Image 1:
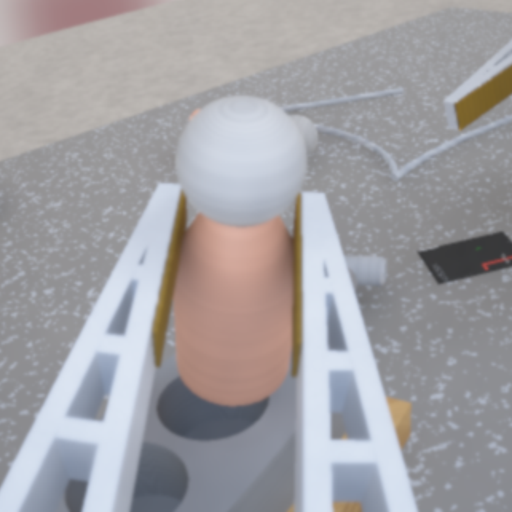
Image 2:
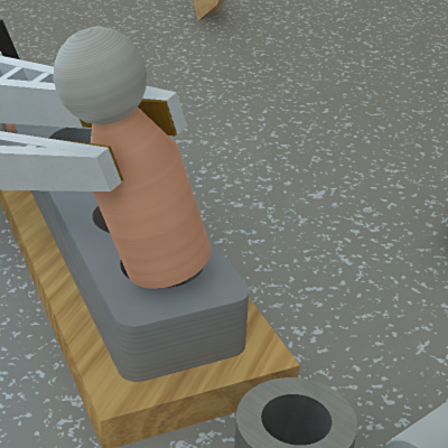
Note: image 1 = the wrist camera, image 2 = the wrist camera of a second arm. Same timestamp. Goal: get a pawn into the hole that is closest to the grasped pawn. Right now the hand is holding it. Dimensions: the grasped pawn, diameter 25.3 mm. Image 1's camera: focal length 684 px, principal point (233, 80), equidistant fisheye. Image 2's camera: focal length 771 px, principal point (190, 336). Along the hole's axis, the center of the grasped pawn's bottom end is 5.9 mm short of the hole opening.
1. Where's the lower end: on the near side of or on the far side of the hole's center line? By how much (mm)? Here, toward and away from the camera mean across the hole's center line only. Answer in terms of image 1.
5.7 mm to the far side

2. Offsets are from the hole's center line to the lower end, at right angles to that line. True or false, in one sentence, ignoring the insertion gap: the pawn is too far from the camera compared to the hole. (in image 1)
True, it is too far from the camera.

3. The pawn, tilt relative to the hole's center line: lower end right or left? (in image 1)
left

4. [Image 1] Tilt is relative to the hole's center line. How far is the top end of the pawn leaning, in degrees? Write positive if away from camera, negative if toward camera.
-14.8°

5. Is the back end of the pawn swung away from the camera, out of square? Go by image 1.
No
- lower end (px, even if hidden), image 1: (232, 361)
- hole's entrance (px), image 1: (212, 400)
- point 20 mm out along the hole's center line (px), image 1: (198, 332)
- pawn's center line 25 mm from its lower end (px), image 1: (236, 287)
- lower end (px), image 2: (169, 261)
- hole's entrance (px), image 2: (162, 262)
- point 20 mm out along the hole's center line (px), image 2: (160, 204)
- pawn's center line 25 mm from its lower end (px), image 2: (142, 188)
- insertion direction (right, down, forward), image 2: [0.00, 0.76, 0.65]
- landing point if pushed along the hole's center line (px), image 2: (169, 278)
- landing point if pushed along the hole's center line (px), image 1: (236, 379)
